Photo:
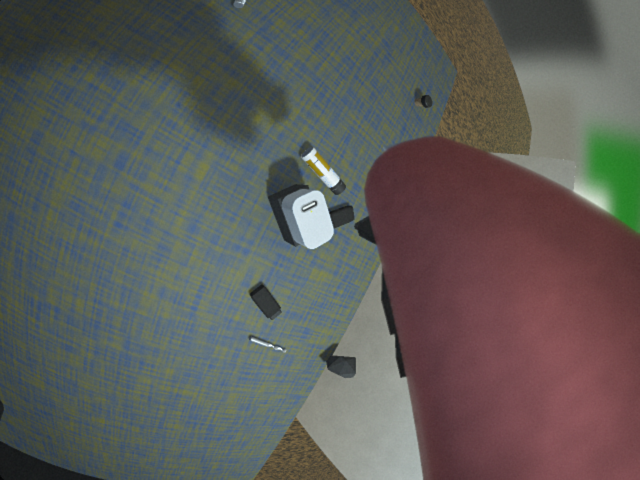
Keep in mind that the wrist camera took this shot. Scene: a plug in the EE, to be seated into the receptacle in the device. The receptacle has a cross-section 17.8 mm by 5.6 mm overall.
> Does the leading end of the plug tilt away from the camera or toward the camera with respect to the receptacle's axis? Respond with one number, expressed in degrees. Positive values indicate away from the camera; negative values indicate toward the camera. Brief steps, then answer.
If it were straight, the plug would be seen about 44° from end-on
It's seen about 40° from end-on
Its tail end leans 44 - 40 = 4° toward the camera, so its leading end points away from the camera
Final answer: 4
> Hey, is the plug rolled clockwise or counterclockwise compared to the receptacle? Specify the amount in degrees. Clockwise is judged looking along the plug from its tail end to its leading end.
Counterclockwise, 3°
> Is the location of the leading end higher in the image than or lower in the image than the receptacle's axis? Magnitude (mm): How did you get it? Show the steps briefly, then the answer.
Leading end at [364, 221], receptacle at [309, 206]
Gap along the axis ≈ 80.3 mm
Pushed straight in, it lands at [305, 207]
Its miss has a component of 1.8 px down in the image
Scale that way ≈ 1.07 px/mm
Offset = 1.8 / 1.07 = 1.7 mm
Final answer: Lower, 1.7 mm
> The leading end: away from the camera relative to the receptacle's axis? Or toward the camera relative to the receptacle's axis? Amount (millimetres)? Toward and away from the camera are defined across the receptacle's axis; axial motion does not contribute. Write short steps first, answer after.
Leading end at [364, 221], receptacle at [309, 206]
Gap along the axis ≈ 80.3 mm
Pushed straight in, it lands at [305, 207]
Its miss has a component of 3.3 px toward the camera
Scale that way ≈ 0.92 px/mm
Offset = 3.3 / 0.92 = 3.6 mm
Final answer: Toward, 3.6 mm
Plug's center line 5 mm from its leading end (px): [368, 223]
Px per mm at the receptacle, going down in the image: 1.1
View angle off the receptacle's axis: 31°
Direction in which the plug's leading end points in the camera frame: [-0.48, -0.30, 0.82]
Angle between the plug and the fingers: 31°
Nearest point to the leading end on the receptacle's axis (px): [368, 220]
